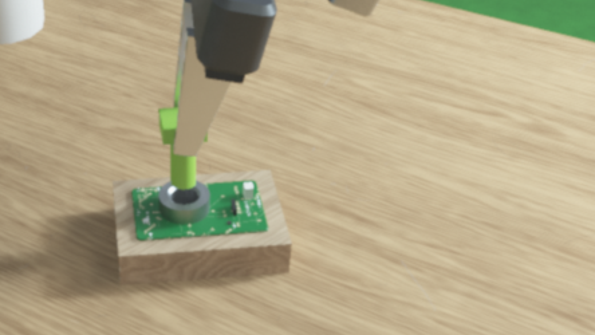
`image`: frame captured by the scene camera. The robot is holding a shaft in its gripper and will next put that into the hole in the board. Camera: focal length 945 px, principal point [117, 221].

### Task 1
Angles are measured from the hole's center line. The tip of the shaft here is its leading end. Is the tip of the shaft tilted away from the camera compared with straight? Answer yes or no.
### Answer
no
